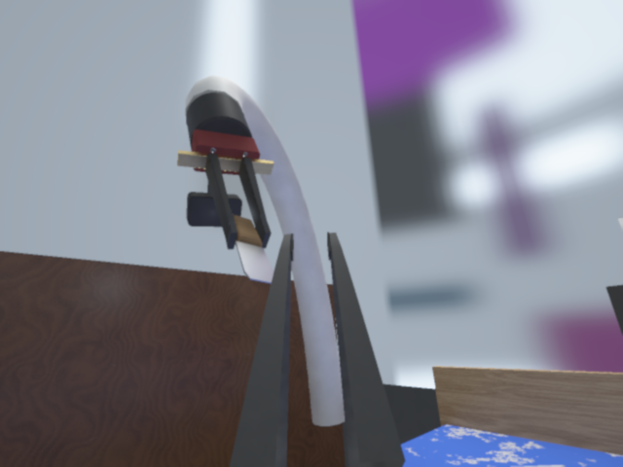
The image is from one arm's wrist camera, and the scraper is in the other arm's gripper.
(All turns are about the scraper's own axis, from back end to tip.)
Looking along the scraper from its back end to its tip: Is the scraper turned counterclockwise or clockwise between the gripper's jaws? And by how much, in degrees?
13 degrees counterclockwise
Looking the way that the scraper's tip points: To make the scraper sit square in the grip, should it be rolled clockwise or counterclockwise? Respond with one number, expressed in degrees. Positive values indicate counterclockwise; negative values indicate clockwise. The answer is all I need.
-13
